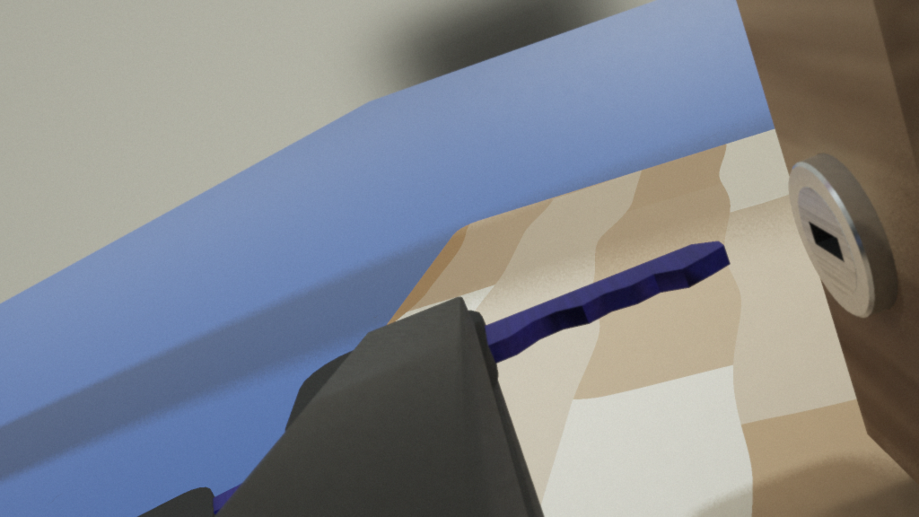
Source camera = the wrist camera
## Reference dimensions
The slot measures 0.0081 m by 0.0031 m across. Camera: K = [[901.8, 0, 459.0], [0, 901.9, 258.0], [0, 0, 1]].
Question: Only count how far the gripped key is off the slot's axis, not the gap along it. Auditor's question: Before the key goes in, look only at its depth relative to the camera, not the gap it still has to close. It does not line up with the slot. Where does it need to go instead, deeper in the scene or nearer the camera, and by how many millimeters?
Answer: Nearer the camera, 9.7 mm
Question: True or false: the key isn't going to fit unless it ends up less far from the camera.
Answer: True
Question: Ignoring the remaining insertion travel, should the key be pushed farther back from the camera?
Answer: No.
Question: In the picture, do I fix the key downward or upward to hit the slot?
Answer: Fix it downward in the picture.
